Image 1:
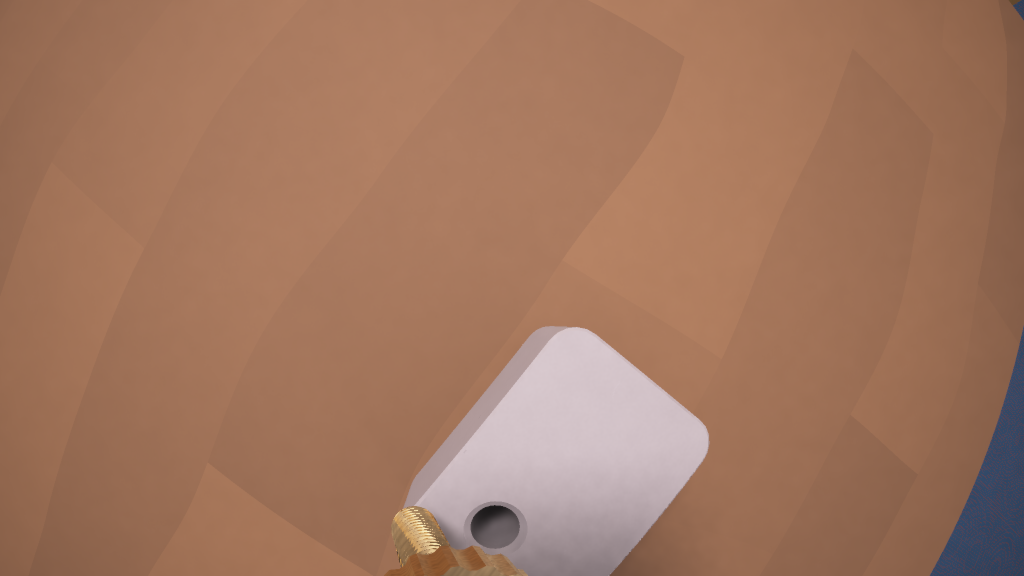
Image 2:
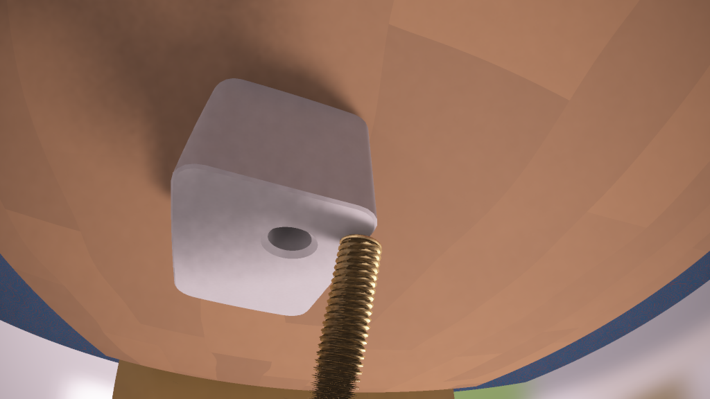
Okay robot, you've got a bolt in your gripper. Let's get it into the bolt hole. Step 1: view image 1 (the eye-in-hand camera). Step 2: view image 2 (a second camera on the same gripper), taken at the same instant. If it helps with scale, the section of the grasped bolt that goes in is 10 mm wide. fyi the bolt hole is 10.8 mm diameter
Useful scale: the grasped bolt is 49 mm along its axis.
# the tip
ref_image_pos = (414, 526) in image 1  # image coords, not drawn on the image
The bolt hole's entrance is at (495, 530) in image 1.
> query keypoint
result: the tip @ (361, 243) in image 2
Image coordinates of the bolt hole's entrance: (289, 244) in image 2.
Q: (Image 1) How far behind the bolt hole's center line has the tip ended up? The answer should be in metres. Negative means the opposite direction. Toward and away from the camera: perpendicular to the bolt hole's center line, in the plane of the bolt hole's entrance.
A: -0.0005
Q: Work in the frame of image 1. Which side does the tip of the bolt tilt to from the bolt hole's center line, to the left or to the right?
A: Left
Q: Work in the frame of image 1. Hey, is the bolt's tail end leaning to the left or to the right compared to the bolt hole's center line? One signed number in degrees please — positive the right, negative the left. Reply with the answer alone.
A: 12.7
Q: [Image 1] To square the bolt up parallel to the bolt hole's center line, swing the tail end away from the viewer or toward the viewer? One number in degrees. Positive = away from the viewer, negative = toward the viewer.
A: 5.0
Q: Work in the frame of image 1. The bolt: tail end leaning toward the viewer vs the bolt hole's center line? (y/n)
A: Yes
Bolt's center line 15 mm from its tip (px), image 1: (424, 552)
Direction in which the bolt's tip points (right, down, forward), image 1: [-0.31, 0.13, 0.94]
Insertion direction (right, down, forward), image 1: [-0.09, 0.07, 0.99]
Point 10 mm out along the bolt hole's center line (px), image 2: (285, 280)
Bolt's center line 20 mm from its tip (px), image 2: (345, 329)
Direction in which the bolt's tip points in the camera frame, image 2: [0.17, -0.82, 0.55]
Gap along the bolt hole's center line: 0.0022 m
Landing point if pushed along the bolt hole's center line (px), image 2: (360, 236)
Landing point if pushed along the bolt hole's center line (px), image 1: (415, 522)
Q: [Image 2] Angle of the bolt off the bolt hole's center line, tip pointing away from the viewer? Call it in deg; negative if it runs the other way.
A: -8.2
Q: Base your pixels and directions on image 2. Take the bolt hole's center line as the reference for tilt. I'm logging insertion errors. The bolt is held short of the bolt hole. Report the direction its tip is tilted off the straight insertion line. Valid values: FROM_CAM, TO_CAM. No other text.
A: TO_CAM
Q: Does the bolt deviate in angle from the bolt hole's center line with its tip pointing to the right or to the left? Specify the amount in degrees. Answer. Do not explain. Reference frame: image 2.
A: Right, 10.9°
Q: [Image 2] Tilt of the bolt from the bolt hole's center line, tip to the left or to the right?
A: Right
